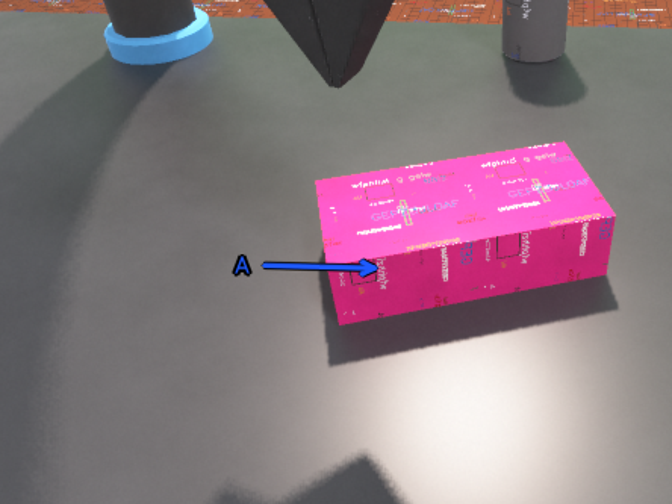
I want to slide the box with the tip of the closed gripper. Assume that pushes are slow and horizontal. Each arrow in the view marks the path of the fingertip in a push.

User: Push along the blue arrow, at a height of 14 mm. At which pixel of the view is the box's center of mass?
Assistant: [459, 227]

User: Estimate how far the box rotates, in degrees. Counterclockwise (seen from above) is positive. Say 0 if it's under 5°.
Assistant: 10
